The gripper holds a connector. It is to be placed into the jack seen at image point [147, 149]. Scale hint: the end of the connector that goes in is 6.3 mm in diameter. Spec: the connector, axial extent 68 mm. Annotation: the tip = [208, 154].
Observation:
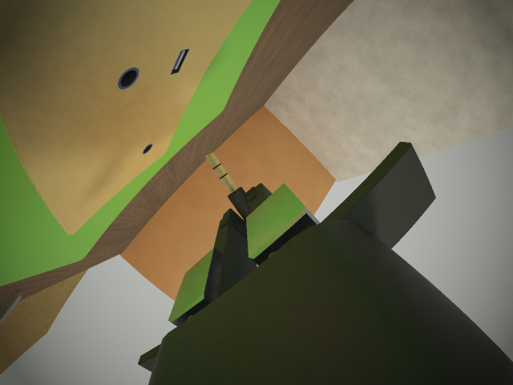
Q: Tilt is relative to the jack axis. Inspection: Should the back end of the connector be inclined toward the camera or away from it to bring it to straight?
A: The back end should be inclined 6° toward the camera.
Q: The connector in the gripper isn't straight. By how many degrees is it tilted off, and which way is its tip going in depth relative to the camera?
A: 6°, tip toward the camera
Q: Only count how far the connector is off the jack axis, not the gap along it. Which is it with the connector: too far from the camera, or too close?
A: Too far from the camera, 11 mm.
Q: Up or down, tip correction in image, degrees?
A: Down 12°
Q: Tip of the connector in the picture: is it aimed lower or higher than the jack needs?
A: higher
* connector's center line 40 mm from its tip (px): [243, 204]
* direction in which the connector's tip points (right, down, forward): [-0.54, -0.81, -0.24]
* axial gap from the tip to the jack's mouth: 29 mm
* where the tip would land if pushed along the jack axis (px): [177, 124]
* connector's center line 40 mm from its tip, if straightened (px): [253, 196]
